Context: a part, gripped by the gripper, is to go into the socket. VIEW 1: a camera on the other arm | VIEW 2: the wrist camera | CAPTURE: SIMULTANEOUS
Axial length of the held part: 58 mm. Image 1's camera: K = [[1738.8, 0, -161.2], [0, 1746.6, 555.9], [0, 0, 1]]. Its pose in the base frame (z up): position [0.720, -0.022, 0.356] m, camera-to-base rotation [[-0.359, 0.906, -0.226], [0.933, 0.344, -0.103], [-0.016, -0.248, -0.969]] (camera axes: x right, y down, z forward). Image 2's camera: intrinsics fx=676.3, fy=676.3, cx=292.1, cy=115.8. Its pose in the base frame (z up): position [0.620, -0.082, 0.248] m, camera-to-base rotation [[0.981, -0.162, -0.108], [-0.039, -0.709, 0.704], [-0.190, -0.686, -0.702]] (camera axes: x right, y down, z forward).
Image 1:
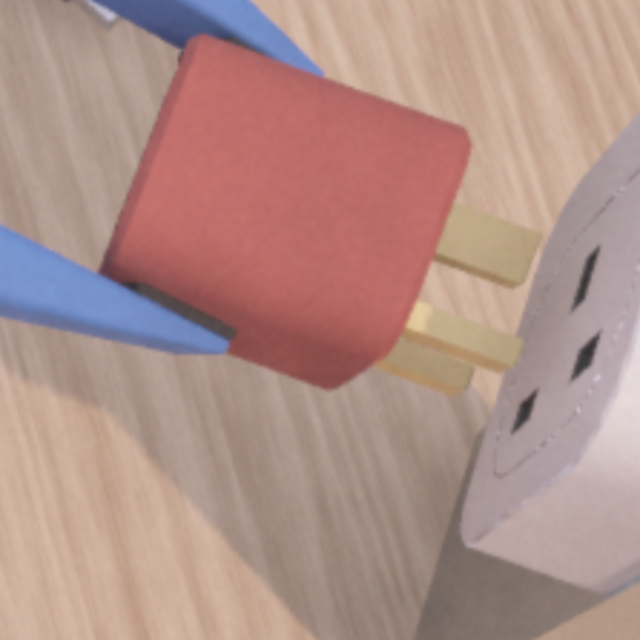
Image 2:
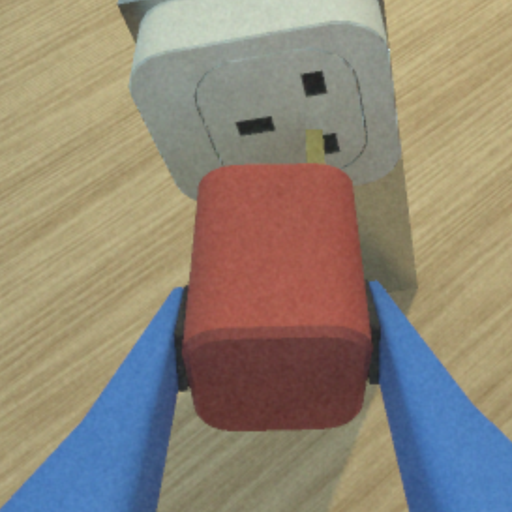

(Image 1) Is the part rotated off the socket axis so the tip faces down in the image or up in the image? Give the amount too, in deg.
1° down
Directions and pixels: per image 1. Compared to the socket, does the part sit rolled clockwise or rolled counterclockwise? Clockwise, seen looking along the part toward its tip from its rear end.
clockwise
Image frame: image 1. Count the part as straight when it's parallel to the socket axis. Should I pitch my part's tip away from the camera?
No.
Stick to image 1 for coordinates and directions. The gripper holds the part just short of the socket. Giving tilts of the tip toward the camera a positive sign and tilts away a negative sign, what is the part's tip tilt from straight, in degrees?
-2°
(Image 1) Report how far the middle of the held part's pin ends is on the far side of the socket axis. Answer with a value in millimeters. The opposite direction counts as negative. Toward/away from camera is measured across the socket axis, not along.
+11.0
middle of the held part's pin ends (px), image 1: (511, 310)
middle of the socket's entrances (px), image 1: (571, 325)
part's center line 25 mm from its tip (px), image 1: (349, 250)
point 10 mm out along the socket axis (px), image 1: (502, 301)
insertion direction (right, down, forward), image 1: [0.93, 0.34, -0.10]
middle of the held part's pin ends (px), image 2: (275, 168)
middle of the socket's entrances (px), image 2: (284, 121)
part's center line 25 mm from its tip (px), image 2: (276, 248)
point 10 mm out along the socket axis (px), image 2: (285, 151)
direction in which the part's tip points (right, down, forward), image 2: [-0.03, -0.69, 0.73]
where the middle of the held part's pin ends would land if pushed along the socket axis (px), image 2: (275, 150)
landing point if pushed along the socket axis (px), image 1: (552, 324)
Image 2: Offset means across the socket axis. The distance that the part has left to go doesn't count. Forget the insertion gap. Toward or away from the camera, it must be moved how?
Toward the camera
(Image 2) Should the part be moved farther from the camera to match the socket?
No
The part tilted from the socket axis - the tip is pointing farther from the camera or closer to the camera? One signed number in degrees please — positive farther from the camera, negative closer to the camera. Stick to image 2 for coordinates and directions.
+2
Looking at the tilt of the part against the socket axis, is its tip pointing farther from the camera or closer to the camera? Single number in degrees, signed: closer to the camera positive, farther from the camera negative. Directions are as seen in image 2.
-2
